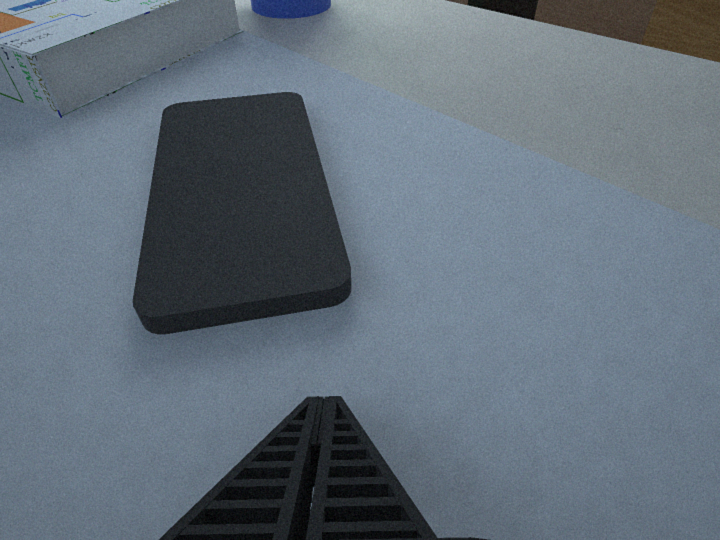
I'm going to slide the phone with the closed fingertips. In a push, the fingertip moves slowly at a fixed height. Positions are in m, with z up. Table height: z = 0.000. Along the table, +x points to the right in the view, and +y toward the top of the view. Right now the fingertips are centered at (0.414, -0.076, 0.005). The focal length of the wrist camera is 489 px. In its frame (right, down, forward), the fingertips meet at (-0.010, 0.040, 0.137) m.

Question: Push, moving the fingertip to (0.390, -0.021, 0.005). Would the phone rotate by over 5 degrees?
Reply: No.

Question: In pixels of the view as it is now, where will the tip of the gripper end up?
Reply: (266, 275)
